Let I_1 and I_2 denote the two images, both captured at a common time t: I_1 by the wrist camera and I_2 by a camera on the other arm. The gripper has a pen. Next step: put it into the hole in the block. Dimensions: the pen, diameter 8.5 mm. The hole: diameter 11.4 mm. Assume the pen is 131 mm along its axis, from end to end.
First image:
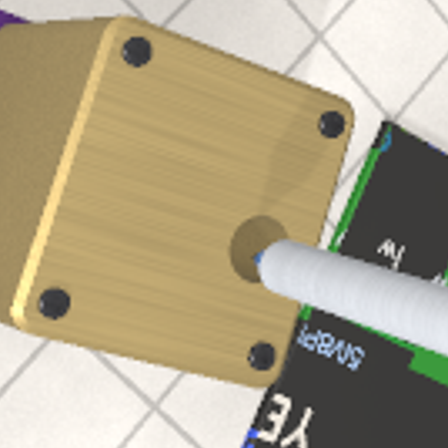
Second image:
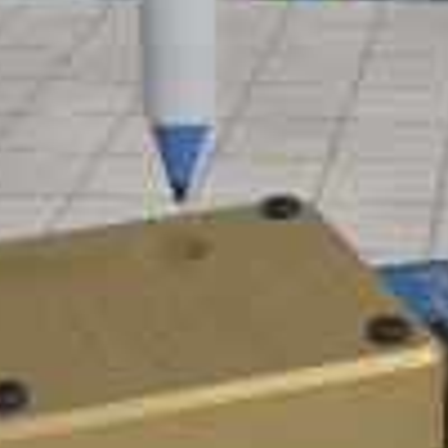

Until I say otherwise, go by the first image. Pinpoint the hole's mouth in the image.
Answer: [260, 249]
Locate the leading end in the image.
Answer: [255, 257]
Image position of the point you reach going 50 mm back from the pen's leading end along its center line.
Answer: [409, 307]
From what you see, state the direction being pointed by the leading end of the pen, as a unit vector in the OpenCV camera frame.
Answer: [-0.58, -0.04, 0.81]
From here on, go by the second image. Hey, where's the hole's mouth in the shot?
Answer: [160, 250]
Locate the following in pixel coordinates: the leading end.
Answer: [179, 202]
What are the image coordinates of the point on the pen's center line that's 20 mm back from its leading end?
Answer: [178, 32]
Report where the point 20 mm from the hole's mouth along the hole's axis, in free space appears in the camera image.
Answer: [147, 87]
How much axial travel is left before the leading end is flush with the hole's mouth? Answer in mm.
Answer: 7.4 mm
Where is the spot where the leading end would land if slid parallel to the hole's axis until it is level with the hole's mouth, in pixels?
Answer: [183, 261]
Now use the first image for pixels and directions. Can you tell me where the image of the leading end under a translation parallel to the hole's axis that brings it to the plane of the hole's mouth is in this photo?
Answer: [235, 252]
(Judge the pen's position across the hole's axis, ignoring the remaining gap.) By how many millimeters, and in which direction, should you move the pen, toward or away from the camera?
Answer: 4.5 mm away from the camera
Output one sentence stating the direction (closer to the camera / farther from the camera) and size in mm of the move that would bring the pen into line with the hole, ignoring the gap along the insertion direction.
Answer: Move it 4.5 mm farther from the camera.
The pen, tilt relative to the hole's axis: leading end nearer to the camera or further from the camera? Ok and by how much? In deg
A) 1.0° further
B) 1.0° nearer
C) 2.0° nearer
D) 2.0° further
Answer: D
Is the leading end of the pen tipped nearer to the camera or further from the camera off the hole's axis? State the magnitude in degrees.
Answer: Further, 2.0°
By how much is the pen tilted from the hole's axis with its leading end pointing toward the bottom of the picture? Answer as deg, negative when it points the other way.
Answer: -2.8
